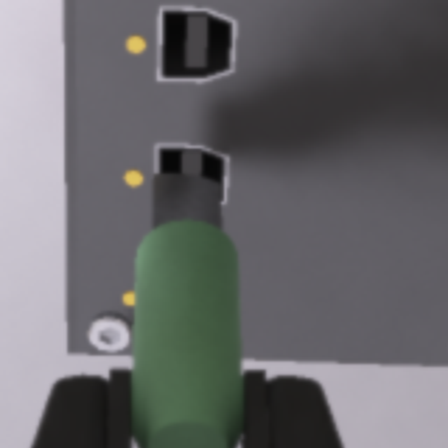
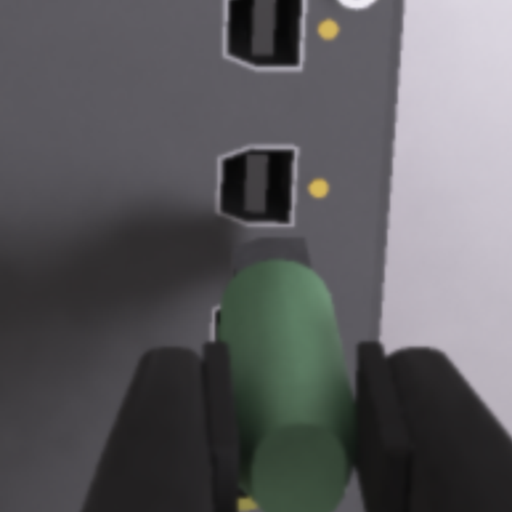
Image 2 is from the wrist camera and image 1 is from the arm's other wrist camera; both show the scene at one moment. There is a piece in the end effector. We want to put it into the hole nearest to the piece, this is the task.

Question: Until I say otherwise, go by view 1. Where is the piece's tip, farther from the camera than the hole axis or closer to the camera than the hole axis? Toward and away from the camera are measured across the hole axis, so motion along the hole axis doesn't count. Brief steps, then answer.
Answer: View 1: tip at (187, 203), hole at (191, 178)
View 2: tip at (267, 272), hole at (256, 185)
Let g be the gap along the axis, d the offset away from view 1's camera, and s the offset to the right in view 1
s ≈ -0.4 mm
In view 1 it looks 2.8 mm out along the axis: 0.55 g + 0.83 d = 2.8
In view 2 it looks 8.8 mm out along the axis: 0.34 g - 0.92 d - 0.2 s = 8.8
Solving: g = 12.5 mm, d = -4.9 mm
Answer: closer
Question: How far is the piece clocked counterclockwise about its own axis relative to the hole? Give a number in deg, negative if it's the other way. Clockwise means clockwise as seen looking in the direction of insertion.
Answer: 1
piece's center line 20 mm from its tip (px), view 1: (187, 315)
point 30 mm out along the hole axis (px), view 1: (188, 339)
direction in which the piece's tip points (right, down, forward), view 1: [0.00, -0.65, 0.76]
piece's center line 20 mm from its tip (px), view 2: (280, 357)
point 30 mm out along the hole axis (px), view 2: (278, 296)
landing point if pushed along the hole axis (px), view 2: (259, 228)
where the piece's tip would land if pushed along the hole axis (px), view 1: (188, 142)
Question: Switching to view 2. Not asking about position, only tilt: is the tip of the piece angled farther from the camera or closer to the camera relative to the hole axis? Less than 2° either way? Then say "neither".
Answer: neither
